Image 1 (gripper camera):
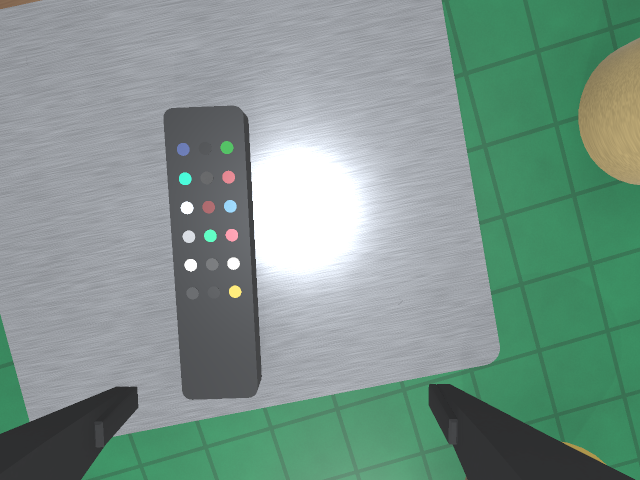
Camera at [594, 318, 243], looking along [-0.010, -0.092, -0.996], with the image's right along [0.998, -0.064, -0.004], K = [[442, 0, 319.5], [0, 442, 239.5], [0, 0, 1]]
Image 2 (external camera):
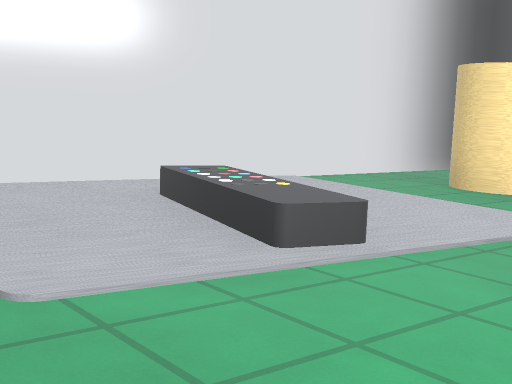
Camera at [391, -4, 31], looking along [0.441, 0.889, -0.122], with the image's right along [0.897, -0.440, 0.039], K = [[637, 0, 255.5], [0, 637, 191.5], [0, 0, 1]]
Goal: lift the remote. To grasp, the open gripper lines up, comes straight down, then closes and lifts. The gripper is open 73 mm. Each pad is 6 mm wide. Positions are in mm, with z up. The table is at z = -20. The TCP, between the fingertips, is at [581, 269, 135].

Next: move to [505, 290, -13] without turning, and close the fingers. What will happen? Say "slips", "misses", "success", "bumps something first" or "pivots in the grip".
bumps something first

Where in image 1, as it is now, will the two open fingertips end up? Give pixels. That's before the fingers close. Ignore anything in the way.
[110, 257] and [235, 256]
